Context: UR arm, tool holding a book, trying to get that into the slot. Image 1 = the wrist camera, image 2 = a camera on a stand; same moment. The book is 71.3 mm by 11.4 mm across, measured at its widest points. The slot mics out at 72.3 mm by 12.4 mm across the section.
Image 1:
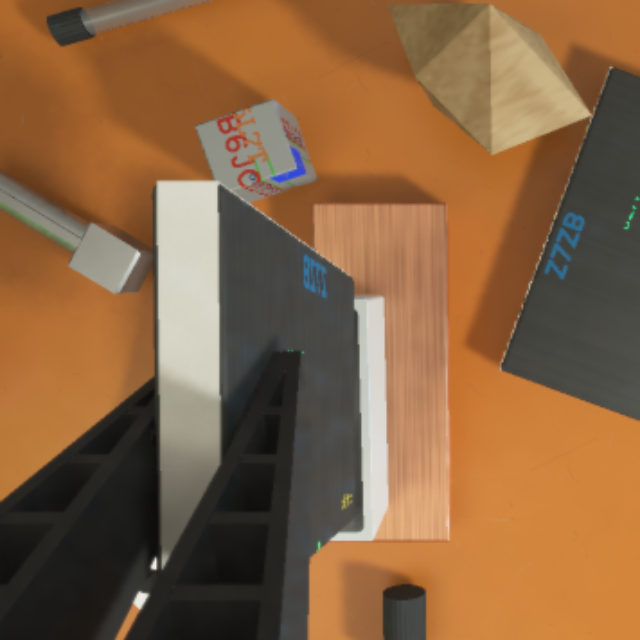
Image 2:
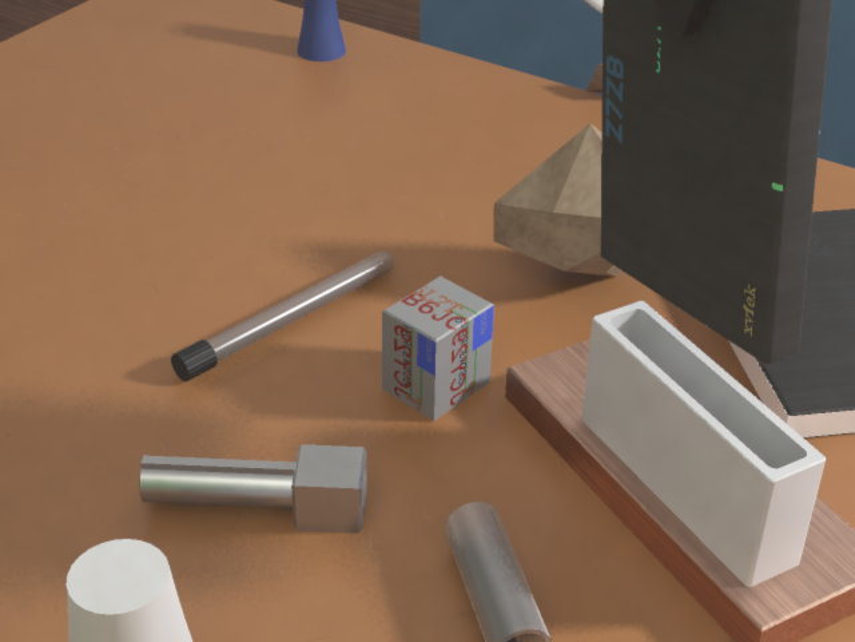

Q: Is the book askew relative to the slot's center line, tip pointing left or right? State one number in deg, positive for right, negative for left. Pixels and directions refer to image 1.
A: 1
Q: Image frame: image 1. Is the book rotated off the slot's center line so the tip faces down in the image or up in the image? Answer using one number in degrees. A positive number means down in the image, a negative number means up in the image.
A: 7
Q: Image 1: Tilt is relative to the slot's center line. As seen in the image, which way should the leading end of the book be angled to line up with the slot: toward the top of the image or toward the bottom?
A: top
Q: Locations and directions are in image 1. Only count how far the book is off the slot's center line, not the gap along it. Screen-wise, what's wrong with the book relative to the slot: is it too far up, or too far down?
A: It's too far up on the screen.
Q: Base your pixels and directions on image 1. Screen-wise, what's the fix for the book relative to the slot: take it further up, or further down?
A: Take it further down on the screen.
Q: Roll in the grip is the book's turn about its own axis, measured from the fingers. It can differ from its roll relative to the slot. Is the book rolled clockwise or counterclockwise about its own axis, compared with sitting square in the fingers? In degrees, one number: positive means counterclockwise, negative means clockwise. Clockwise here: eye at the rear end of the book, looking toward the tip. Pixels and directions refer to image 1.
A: 0
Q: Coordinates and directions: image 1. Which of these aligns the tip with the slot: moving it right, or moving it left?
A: left
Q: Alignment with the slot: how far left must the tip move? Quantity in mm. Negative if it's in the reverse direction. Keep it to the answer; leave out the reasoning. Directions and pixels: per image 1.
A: 2
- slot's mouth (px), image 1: [341, 422]
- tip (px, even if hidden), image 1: [335, 398]
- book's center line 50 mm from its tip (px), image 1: [291, 402]
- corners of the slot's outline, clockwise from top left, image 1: [318, 307], [358, 307], [364, 532], [325, 532]
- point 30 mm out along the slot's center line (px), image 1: [322, 441]
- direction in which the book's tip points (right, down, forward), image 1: [0.00, -0.03, 1.00]
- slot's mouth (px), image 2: [702, 383]
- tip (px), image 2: [693, 301]
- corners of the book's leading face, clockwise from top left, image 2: [600, 256], [629, 246], [799, 353], [767, 366]
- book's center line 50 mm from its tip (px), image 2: [701, 127]
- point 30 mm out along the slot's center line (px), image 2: [717, 292]
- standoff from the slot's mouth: 20 mm
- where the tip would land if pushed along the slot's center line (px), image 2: [683, 359]
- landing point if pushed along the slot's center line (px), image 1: [346, 389]
